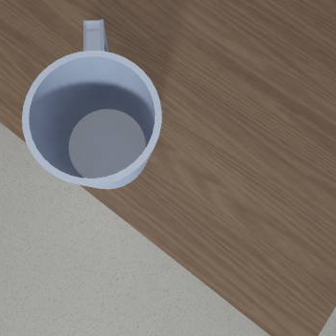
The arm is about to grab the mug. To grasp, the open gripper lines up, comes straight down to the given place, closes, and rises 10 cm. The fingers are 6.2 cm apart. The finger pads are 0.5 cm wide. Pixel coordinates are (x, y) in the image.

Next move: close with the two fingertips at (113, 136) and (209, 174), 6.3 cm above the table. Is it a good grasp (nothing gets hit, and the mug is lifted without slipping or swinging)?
Yes.
